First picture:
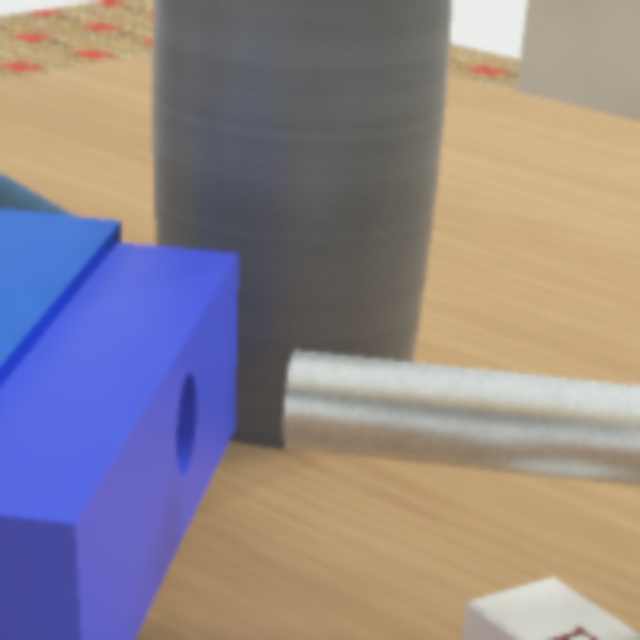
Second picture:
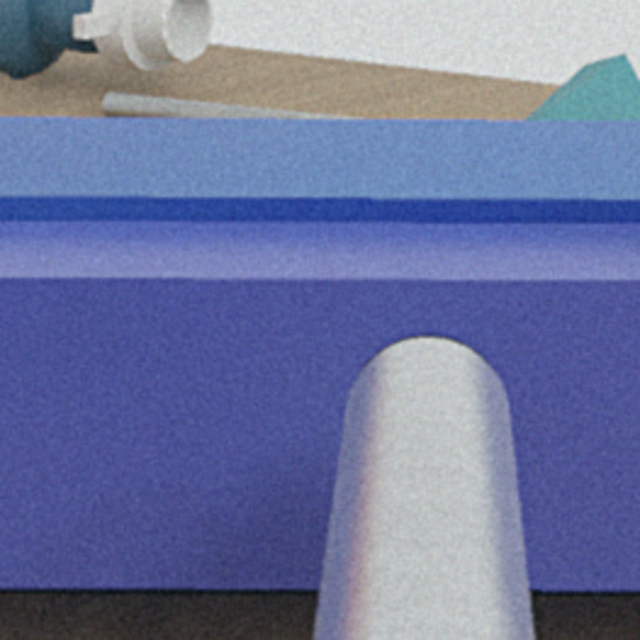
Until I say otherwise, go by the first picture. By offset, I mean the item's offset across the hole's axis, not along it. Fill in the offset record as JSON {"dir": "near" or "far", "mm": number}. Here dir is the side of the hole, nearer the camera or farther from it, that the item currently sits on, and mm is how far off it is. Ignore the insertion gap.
{"dir": "near", "mm": 1.9}
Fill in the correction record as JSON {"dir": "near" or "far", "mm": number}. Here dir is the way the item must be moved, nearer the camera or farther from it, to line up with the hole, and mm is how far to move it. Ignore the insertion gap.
{"dir": "far", "mm": 1.9}
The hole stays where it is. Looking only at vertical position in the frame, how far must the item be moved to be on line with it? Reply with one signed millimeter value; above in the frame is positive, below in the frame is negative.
-4.9 mm
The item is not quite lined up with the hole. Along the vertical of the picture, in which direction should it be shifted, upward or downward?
Downward
